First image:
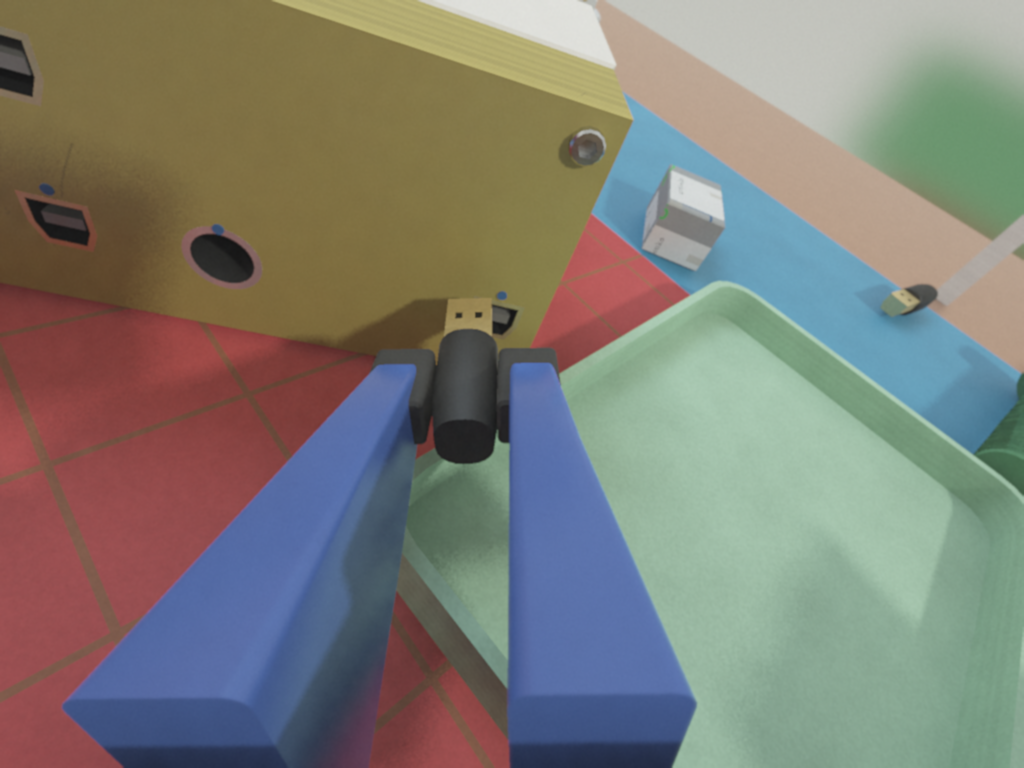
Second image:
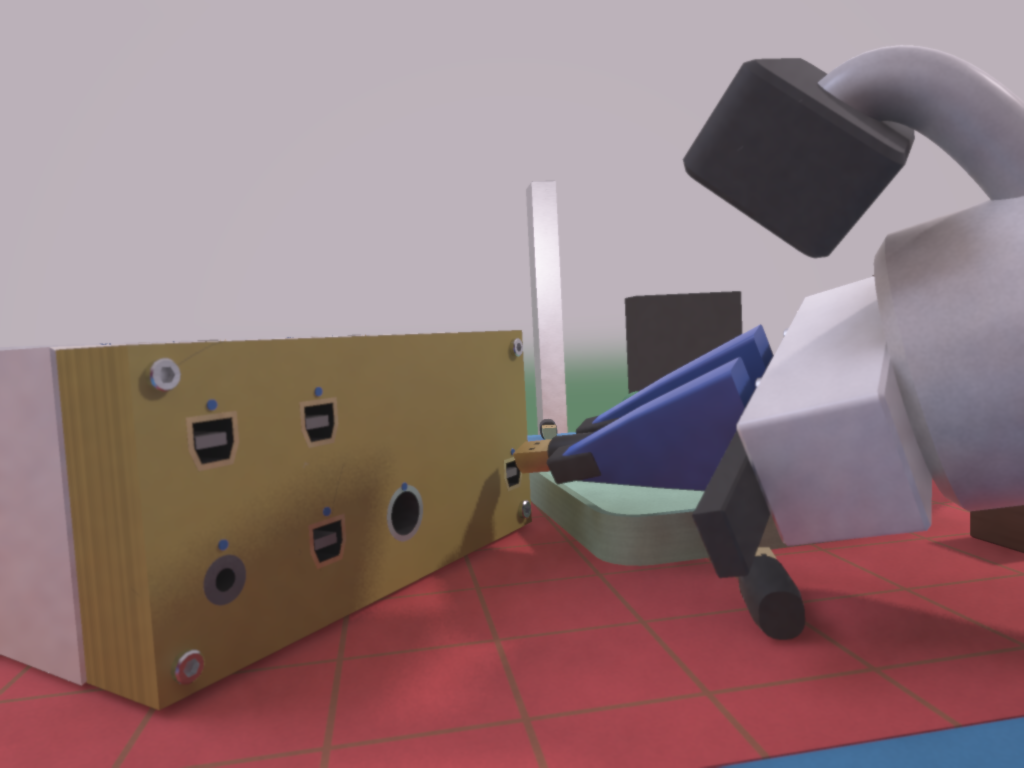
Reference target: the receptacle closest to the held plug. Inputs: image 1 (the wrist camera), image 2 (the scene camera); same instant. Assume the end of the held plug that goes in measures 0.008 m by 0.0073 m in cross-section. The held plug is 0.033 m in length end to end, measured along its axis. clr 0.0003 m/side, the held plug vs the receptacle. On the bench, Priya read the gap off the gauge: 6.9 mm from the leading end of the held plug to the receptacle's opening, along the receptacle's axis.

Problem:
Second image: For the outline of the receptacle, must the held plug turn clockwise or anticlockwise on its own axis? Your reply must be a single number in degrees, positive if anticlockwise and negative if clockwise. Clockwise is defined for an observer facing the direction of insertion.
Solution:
-17
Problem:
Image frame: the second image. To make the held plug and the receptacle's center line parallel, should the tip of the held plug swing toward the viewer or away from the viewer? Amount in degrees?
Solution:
toward, 2 degrees
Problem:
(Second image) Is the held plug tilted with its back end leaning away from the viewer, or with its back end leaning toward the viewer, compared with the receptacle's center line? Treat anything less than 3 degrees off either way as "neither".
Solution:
neither
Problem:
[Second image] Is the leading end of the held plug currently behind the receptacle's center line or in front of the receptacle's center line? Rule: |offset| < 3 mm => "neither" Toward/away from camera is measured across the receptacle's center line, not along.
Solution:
in front
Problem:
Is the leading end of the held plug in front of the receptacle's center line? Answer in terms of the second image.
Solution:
yes
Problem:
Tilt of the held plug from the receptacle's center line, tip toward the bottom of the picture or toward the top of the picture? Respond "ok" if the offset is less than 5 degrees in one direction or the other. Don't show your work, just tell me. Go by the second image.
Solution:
down
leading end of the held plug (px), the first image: (471, 314)
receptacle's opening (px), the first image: (493, 319)
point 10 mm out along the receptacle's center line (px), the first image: (492, 352)
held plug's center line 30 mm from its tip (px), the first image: (465, 429)
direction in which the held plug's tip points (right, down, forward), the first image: [-0.03, -0.67, 0.74]
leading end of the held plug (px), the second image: (521, 458)
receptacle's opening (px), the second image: (513, 473)
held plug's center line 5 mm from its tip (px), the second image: (536, 457)
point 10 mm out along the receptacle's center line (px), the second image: (541, 474)
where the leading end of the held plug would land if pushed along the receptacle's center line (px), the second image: (502, 457)
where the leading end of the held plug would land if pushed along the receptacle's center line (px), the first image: (472, 291)
